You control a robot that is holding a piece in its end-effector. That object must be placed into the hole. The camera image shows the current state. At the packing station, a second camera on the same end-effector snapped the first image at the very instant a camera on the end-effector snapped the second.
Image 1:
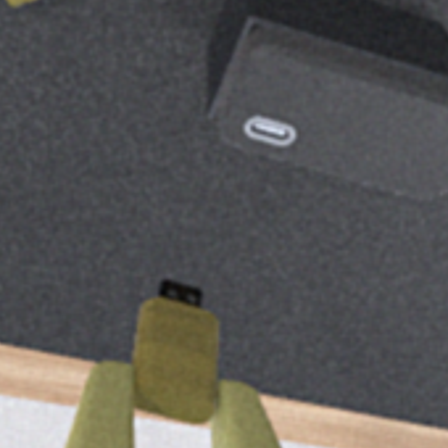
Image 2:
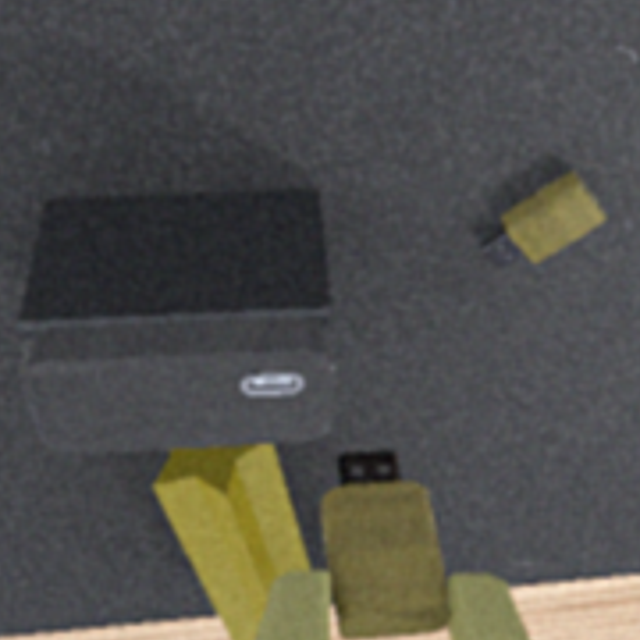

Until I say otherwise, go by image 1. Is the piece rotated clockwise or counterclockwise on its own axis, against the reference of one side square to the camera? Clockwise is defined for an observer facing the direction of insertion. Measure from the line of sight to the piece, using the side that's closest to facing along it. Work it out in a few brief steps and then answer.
Across its tip, its midline runs from (160, 280) to (201, 292)
Square to the camera, that would run from (159, 284) to (203, 288)
So it's rolled about 15° clockwise
Final answer: Clockwise
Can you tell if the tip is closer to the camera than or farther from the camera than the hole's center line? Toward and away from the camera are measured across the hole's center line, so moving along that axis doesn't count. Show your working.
Image 1: tip at (181, 286), hole at (270, 131)
Image 2: tip at (366, 455), hole at (272, 384)
Let g be the gap along the axis, d the offset away from image 1's camera, and s the offset to the right in image 1
s ≈ -18.8 mm
In image 1 it looks 26.3 mm out along the axis: 0.56 g + 0.82 d + 0.1 s = 26.3
In image 2 it looks 10.2 mm out along the axis: 0.76 g - 0.61 d + 0.25 s = 10.2
Solving: g = 30.5 mm, d = 13.5 mm
Final answer: Farther
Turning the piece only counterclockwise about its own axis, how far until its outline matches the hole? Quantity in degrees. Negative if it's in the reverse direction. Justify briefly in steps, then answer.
Across its tip, its midline runs from (160, 280) to (201, 292)
Matched to the hole, that would run from (160, 281) to (201, 292)
So it's rolled about 0°
Final answer: 0
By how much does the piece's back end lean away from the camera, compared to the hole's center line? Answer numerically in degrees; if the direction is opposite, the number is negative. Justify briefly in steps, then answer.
Tip at (181, 286)
20 mm back along its center line: (173, 380)
If it were straight, that would be at (176, 381)
The difference has a component of 0.8 px closer to the camera
At about 3.88 px/mm, that's 0.8 / 3.88 = 0.2 mm
Its back end leans asin(0.2 / 20) = 1° that way, so its tip points farther from the camera
Final answer: -1
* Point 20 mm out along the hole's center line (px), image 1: (278, 191)
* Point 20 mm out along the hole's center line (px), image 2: (276, 479)
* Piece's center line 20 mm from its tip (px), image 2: (388, 589)
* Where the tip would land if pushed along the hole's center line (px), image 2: (345, 300)
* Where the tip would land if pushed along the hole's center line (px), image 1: (185, 184)
